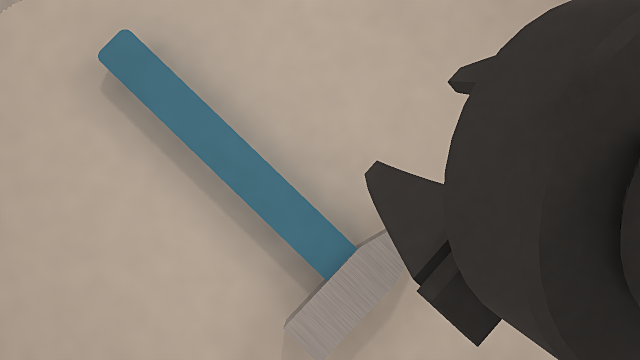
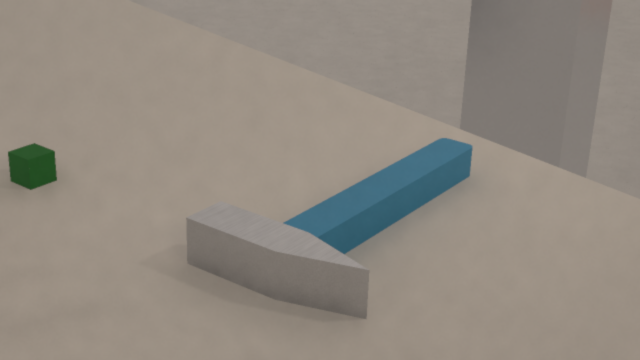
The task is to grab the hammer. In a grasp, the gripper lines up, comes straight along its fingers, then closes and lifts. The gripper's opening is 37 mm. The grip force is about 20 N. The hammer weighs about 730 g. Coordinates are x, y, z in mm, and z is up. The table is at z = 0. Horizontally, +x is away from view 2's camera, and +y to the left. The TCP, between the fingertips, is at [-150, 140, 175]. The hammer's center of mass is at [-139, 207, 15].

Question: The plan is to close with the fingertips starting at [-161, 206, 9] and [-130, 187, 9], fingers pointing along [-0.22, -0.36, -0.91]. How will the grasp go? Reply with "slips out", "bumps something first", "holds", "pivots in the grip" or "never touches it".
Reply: bumps something first
